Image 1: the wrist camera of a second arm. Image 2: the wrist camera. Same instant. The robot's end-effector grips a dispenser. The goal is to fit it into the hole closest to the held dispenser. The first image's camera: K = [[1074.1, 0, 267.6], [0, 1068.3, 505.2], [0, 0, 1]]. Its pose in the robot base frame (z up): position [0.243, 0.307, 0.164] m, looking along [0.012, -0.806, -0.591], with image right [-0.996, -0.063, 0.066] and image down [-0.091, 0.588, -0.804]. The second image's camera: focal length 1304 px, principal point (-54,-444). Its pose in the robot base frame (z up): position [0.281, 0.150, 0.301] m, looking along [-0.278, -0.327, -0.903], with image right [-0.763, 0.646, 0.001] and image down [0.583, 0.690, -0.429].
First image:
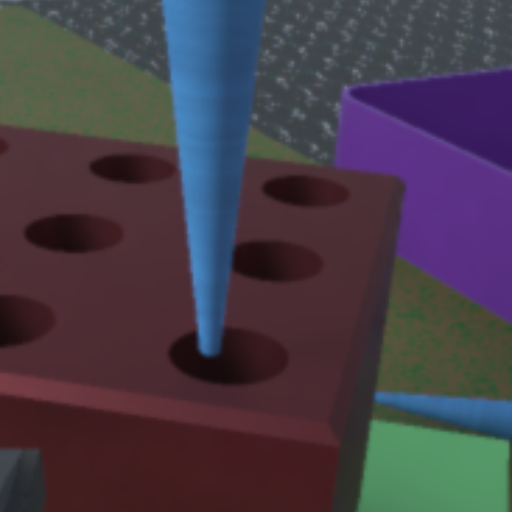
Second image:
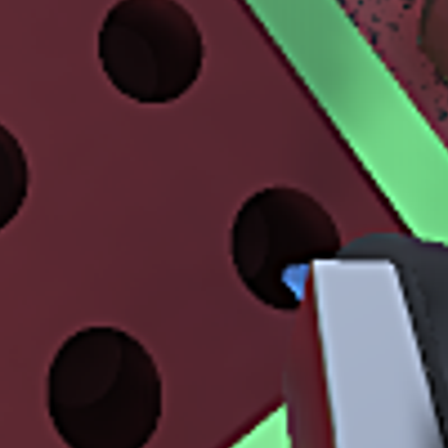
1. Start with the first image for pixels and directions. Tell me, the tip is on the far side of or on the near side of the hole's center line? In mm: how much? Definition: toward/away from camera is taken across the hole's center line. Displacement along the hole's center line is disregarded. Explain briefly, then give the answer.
The first image: tip at (210,350), hole at (228,355)
The second image: tip at (292,276), hole at (286,248)
Let g be the gap along the axis, d the offset away from the first image's camera, and s the offset to the right in the first image
s ≈ -2.3 mm
In the first image it looks 0.4 mm out along the axis: 0.88 g + 0.48 d = 0.4
In the second image it looks 1.0 mm out along the axis: 0.23 g - 0.8 d + 0.55 s = 1.0
Solving: g = 1.7 mm, d = -2.3 mm
Final answer: 2.3 mm to the near side
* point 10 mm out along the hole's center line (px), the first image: (232,282)
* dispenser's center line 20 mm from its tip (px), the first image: (211,193)
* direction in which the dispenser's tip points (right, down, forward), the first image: [-0.04, 0.81, 0.59]
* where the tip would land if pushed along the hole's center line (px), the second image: (289,275)
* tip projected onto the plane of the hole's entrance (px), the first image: (209,363)
